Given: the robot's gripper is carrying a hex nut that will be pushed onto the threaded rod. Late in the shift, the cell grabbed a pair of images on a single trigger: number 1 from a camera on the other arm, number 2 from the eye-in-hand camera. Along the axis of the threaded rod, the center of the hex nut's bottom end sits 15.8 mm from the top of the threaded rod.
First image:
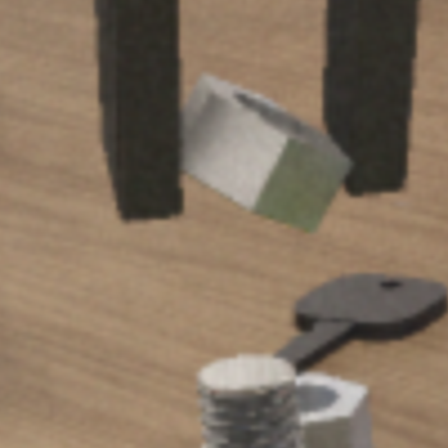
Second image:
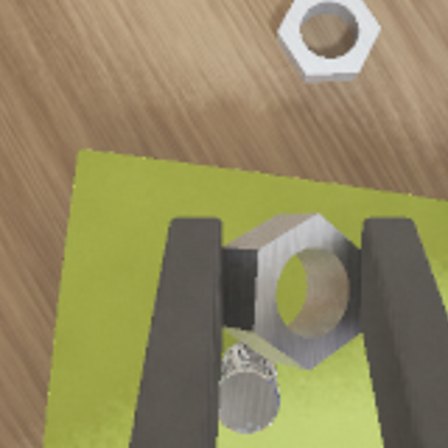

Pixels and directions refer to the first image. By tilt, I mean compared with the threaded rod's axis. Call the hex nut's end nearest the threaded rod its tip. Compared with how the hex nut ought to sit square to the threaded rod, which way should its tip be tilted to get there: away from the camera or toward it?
Away from the camera
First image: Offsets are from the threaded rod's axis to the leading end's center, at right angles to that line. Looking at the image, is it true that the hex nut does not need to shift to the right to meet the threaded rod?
Yes
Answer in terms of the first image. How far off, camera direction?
21.5 mm too far from the camera.
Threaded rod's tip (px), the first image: [245, 372]
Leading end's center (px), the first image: [238, 190]
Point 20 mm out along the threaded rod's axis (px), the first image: [229, 208]
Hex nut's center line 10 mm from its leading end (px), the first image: [276, 118]
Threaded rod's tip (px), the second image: [246, 402]
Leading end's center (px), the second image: [273, 287]
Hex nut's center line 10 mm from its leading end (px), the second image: [312, 292]
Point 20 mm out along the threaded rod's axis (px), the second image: [244, 431]
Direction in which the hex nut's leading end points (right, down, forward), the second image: [-0.54, -0.03, 0.84]
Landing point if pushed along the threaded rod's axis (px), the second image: [271, 280]
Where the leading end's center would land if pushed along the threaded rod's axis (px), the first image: [250, 311]
